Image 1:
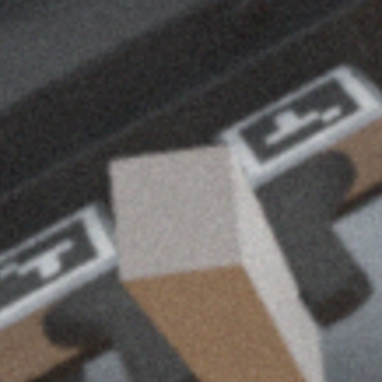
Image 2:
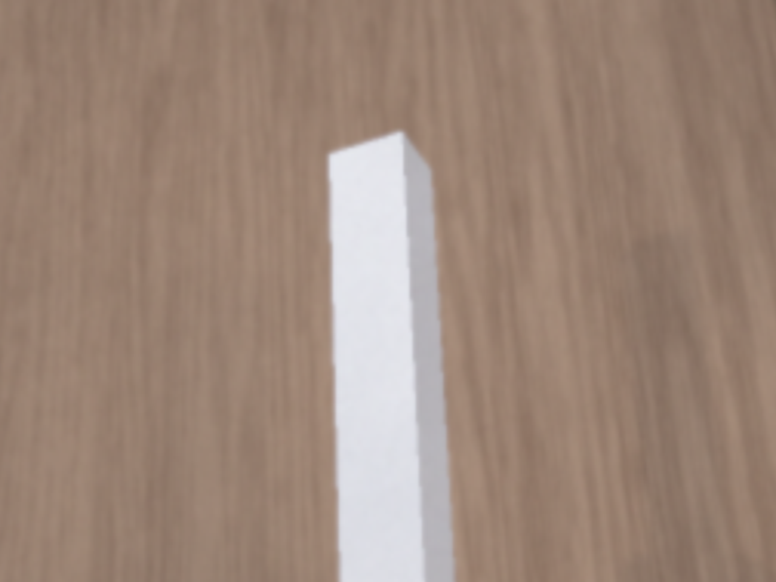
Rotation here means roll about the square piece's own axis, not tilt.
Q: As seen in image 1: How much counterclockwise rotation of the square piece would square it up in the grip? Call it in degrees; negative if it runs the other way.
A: +22
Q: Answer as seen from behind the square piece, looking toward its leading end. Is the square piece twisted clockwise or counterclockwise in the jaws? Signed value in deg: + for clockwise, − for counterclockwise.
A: -22
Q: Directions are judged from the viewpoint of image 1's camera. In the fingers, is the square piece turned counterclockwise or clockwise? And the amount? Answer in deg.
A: clockwise, 22 degrees
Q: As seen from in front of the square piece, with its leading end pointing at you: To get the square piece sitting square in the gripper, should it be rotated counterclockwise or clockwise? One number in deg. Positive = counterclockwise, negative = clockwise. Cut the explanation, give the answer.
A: +22
